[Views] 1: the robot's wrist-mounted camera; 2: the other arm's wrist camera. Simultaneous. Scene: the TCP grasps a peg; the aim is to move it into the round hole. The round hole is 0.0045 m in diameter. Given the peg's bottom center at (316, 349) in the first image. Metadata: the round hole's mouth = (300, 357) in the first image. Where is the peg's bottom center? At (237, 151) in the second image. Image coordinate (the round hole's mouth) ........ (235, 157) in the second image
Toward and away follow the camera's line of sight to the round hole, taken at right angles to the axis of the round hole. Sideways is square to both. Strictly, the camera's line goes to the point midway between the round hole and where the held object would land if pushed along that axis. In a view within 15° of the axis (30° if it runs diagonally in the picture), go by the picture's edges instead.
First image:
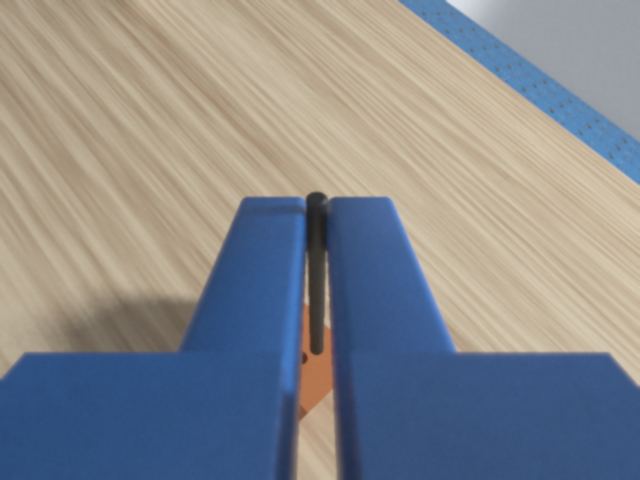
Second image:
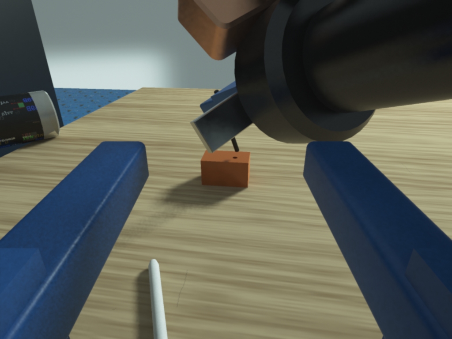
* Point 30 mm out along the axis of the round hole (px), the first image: (341, 305)
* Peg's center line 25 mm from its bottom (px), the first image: (316, 303)
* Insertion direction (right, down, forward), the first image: [-0.37, 0.63, 0.69]
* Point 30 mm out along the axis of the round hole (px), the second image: (235, 126)
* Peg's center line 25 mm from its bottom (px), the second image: (229, 128)
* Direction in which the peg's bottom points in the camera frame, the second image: [0.29, 0.72, 0.63]
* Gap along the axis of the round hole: 5.8 mm
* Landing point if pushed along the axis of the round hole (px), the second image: (237, 156)
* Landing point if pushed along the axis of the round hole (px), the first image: (309, 358)

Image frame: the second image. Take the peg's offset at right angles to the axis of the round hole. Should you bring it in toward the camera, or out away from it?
In toward the camera

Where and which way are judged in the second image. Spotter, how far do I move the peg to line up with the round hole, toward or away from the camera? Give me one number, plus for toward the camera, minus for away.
+1.9 mm

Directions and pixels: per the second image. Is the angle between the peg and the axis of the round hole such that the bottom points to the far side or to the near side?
Far side

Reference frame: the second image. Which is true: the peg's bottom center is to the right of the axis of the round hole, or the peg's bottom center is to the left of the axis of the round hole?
Right

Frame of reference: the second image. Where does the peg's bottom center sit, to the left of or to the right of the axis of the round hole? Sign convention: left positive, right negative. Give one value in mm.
-2.1

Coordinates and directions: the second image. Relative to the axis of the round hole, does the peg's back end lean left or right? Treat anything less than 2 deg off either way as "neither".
Left

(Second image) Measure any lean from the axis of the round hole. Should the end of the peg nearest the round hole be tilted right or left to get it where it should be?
left

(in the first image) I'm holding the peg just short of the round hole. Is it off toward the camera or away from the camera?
It's off away from the camera.

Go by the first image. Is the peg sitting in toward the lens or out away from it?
out
